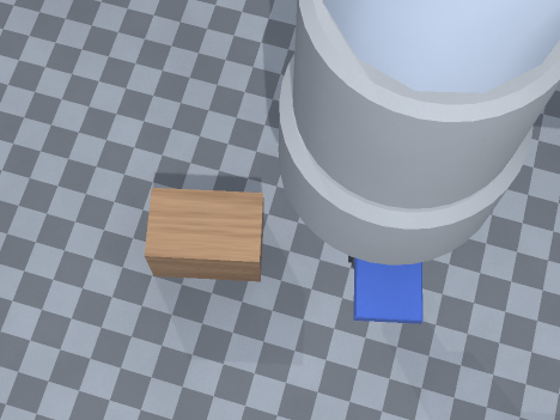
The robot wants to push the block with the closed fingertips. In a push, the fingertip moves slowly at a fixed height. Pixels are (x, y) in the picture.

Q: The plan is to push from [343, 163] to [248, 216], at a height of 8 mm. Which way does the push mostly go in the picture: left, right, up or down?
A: left

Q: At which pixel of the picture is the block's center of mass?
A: [207, 235]

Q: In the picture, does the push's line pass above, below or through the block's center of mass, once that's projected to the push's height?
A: Through it

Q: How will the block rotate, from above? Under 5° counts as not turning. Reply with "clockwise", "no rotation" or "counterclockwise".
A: no rotation
